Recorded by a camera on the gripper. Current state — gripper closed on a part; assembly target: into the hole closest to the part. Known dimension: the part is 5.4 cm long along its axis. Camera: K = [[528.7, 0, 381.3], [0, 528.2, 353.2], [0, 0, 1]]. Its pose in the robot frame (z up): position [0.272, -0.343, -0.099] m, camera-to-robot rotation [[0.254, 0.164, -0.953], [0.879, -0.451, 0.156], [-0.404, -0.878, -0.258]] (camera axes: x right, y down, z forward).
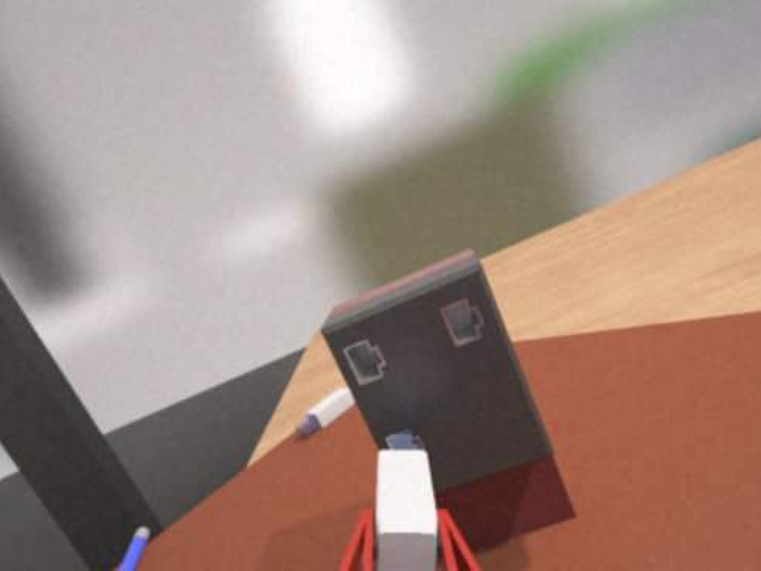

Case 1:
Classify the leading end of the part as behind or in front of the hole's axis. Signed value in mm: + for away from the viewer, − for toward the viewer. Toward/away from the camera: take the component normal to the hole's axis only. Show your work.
Tip at [400, 451], hole at [405, 450]
Gap along the axis ≈ 8.4 mm
Pushed straight in, it lands at [401, 439]
Its miss has a component of 11.2 px toward the viewer
Scale that way ≈ 2.65 px/mm
Offset = 11.2 / 2.65 = 4.2 mm
Answer: -4.2
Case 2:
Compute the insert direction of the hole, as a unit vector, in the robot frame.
[-0.94, 0.34, 0.00]
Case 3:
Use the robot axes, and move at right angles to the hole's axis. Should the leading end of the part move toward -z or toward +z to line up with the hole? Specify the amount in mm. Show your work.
Move to the right ≈ 1.4 mm, along [0.31, 0.85, -0.43]
Move away from the viewer ≈ 4.2 mm, along [-0.14, -0.40, -0.90]
z: 1.4 × -0.43 + 4.2 × -0.9 = -4.4 mm
Answer: -z, 4.4 mm
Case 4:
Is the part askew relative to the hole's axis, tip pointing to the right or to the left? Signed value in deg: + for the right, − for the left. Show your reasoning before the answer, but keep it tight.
Tip at [400, 451]
50 mm back along its center line: [406, 546]
If it were straight, that would be at [395, 554]
The difference has a component of 10.2 px to the right
At about 4.32 px/mm, that's 10.2 / 4.32 = 2.4 mm
Its rear end leans asin(2.4 / 50) = 3° that way, so its tip points to the left
Answer: -3
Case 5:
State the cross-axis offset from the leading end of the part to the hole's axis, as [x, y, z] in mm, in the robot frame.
[-0.2, -0.5, -4.4]
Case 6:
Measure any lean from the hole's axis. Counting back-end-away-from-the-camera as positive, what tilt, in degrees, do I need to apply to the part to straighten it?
3 degrees
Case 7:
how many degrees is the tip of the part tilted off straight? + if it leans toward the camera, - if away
-3°
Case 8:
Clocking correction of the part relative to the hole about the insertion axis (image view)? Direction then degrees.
CCW 24 deg
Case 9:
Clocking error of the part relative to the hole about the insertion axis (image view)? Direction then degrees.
CW 24 deg
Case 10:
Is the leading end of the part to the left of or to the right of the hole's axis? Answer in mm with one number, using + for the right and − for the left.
-1.4
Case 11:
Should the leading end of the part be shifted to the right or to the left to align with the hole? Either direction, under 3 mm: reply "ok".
ok
